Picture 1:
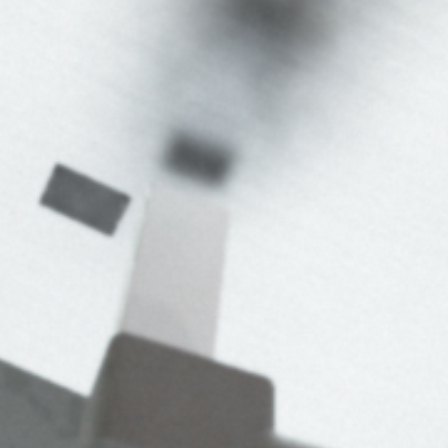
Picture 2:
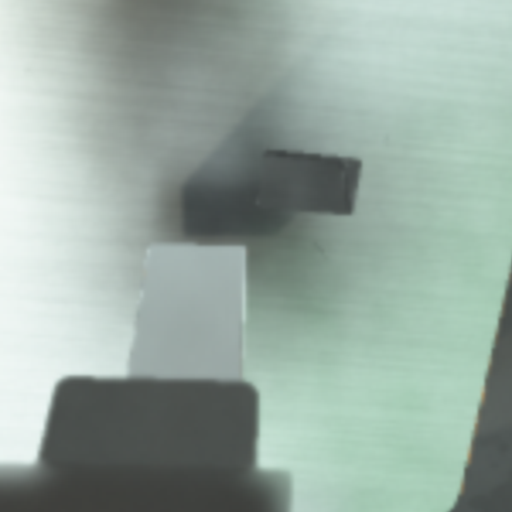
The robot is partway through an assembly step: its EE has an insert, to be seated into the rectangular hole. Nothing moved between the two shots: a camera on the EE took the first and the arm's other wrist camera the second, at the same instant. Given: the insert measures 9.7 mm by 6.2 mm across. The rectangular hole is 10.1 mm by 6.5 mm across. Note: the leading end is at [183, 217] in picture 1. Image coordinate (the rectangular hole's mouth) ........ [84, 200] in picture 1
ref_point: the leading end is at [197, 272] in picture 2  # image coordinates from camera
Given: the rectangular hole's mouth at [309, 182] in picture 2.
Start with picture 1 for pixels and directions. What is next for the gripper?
Tilt the insert's tail end 3° left and 2° closer to the camera, pivoting on its leading end. Roll it 6° clockwise, as seen from its tail end. Move the insert 11.6 mm left and 6.1 mm farther from the camera. Then push it straight in.
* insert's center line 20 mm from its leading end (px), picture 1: [167, 314]
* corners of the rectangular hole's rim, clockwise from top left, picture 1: [55, 160], [133, 196], [112, 239], [36, 204]
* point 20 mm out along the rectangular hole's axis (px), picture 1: [52, 281]
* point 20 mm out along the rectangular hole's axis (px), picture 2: [322, 275]
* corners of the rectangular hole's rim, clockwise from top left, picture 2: [264, 148], [362, 158], [353, 216], [256, 206]
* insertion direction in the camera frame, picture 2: [-0.06, -0.53, 0.85]
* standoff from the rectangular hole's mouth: 7.7 mm
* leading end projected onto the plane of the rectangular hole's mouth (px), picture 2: [197, 237]
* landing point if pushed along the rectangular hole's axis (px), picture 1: [191, 188]
